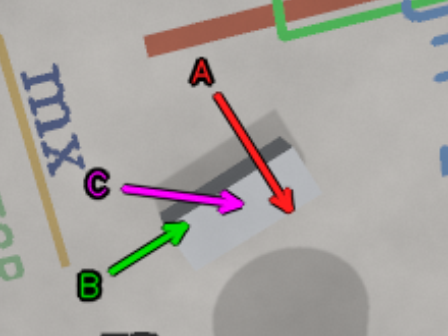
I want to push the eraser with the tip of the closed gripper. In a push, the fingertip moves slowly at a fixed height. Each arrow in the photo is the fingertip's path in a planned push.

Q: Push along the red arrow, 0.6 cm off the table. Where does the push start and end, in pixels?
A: From (217, 96) to (289, 209)

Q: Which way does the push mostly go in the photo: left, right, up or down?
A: down

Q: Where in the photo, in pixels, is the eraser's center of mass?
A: (237, 203)

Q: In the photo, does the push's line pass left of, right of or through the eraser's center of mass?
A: Right of it

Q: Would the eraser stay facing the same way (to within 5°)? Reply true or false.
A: false
